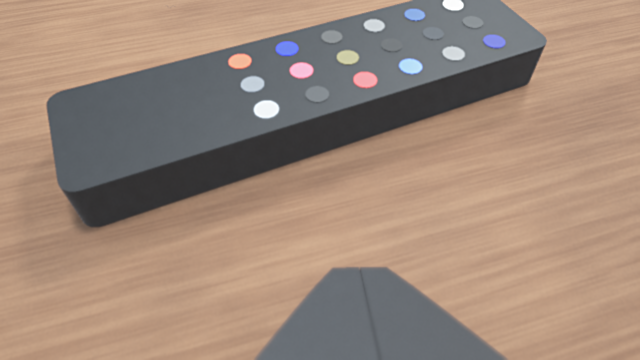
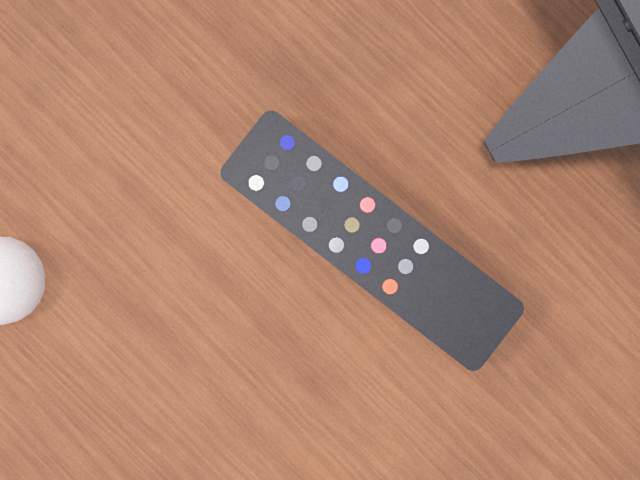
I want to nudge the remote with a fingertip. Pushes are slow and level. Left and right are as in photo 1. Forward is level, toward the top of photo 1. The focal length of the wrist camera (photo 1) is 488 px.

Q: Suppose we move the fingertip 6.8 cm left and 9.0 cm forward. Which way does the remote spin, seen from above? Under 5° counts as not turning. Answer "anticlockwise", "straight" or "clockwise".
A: clockwise
